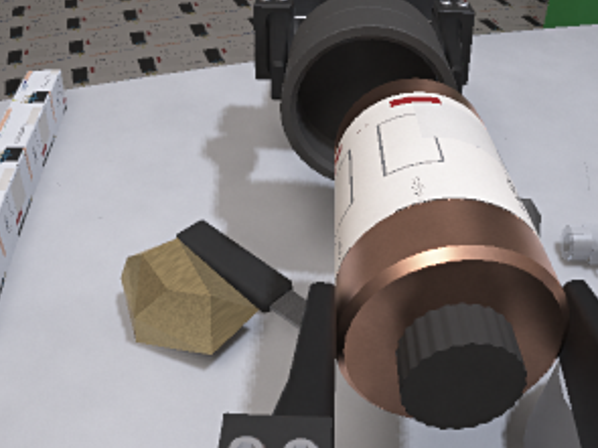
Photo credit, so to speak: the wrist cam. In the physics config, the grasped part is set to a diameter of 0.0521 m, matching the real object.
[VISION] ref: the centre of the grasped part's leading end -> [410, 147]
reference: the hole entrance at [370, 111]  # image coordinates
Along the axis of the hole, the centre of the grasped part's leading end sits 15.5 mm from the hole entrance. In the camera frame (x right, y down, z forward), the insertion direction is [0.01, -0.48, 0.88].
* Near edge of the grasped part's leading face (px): [401, 83]
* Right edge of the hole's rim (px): [443, 100]
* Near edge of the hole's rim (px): [358, 41]
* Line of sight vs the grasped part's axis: 27°
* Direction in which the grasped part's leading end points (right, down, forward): [0.00, -0.44, 0.90]
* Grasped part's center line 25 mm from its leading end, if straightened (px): [418, 186]
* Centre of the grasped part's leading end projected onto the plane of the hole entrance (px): [406, 127]

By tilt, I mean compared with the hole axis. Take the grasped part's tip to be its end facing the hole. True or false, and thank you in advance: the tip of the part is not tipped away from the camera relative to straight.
False

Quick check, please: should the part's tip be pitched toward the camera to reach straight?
Yes

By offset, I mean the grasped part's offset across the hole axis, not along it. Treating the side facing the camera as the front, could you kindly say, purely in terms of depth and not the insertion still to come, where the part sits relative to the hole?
Behind it

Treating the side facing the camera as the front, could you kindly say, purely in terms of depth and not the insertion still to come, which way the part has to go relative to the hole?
Toward the front

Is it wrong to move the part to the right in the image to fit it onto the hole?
Yes
